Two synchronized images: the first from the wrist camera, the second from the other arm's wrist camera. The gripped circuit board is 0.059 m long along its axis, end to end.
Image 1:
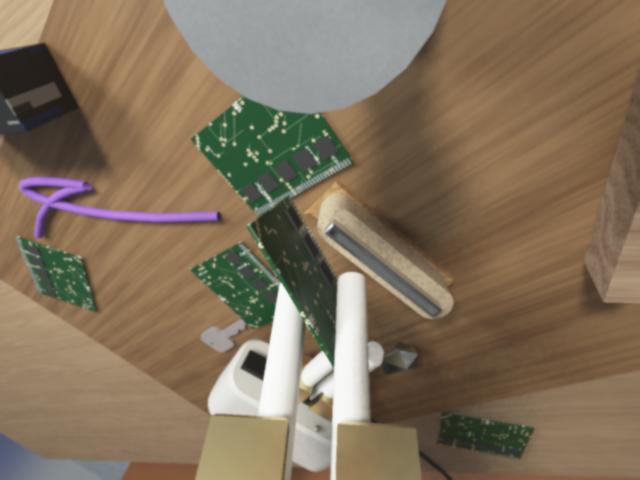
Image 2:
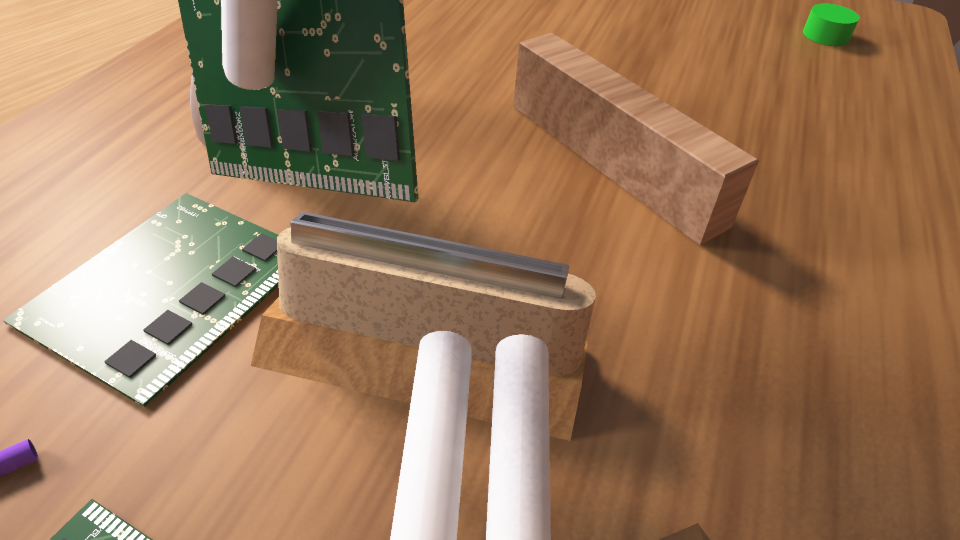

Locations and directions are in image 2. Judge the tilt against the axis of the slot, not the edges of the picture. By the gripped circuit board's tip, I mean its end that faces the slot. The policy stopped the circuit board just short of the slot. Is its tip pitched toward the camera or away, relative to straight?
Its tip is pitched toward the camera.
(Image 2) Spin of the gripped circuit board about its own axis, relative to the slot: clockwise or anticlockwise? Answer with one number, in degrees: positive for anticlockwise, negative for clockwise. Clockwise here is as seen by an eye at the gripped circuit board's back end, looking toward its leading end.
-19
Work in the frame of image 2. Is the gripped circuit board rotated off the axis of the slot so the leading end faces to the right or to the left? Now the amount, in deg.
right, 8°
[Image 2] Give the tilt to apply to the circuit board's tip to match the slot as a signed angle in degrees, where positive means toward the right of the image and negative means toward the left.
-8°
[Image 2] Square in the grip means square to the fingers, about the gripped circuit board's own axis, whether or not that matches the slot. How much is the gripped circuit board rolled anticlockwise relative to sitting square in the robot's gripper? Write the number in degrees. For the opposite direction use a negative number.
+31
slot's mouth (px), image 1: (385,273)
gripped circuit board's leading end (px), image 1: (326,262)
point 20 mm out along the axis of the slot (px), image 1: (390,295)
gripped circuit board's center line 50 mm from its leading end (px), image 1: (311,308)
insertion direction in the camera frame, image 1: [0.06, -0.45, 0.89]
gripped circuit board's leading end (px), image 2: (304,186)
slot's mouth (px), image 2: (428,242)
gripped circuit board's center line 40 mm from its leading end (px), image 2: (282,25)
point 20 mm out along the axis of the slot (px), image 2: (433,175)
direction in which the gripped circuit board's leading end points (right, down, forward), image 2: [0.04, 0.92, 0.38]
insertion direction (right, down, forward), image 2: [-0.11, 0.86, 0.49]
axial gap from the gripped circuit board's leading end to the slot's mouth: 13.8 mm
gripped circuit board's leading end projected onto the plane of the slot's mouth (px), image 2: (305,233)
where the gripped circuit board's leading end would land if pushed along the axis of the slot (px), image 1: (327,248)
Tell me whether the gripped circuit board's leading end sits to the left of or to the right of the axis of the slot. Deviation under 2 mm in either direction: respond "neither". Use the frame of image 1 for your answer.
left
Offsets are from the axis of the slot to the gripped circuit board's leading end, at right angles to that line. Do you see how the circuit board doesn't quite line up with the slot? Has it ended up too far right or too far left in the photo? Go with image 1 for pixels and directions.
It's ended up too far left.
